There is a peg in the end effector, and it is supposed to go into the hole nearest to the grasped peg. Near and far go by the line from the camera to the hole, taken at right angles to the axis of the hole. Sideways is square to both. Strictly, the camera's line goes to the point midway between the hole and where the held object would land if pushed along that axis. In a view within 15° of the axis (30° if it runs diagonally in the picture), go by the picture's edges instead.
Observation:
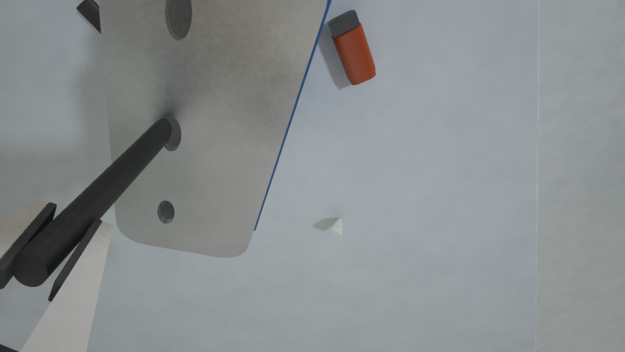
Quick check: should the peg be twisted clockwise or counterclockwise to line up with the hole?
counterclockwise
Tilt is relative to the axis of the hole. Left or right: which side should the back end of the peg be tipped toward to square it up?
Right
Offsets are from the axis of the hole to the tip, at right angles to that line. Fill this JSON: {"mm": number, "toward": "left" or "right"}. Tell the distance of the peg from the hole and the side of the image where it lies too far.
{"mm": 3, "toward": "left"}
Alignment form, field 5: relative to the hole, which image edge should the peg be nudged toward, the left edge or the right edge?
Right edge
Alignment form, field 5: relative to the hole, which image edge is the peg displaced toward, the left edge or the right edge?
Left edge
